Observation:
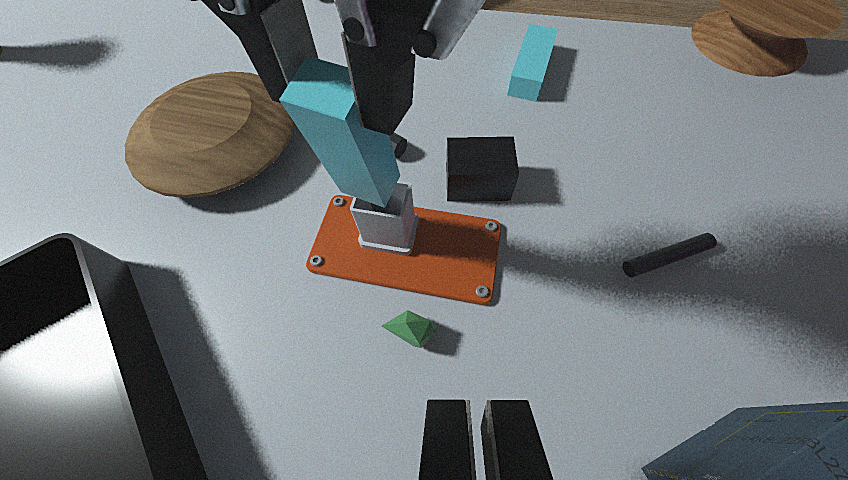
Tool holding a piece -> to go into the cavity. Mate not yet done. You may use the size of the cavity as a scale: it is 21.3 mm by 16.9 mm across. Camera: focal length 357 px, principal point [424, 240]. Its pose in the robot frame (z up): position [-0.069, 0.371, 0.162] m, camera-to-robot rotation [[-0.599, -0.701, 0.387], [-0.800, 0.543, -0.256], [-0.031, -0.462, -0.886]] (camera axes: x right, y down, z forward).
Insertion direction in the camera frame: [0.03, 0.46, 0.89]
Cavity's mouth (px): [381, 196]

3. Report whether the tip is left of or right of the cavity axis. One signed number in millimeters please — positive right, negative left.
-2.9

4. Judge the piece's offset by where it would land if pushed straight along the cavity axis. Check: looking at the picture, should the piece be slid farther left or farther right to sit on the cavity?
Farther right

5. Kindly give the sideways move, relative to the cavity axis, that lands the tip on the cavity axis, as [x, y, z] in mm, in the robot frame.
[0.6, -3.3, 0.0]

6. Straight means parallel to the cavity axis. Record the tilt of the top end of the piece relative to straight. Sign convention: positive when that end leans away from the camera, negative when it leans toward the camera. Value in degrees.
-8°

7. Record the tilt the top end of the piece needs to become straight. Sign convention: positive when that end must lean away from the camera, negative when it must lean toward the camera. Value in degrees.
8°
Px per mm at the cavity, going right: 2.2

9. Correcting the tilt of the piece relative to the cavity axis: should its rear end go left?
No

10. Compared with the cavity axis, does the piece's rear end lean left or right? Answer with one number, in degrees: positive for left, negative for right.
5
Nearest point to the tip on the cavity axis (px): [376, 179]

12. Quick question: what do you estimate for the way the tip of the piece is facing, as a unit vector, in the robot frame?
[0.10, -0.13, -0.99]

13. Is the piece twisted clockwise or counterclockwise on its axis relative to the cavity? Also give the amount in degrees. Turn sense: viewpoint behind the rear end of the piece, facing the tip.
Clockwise, 11°

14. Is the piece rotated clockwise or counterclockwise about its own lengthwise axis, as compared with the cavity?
Clockwise
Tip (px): [371, 184]
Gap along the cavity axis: 12.4 mm
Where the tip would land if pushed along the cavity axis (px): [375, 200]

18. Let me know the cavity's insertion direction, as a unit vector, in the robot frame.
[0.00, 0.00, -1.00]
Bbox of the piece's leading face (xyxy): [341, 161, 400, 208]

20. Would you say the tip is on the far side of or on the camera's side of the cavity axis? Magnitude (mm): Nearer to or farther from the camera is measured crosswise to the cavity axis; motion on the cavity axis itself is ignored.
Camera's side, 1.8 mm
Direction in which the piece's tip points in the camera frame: [0.08, 0.31, 0.95]
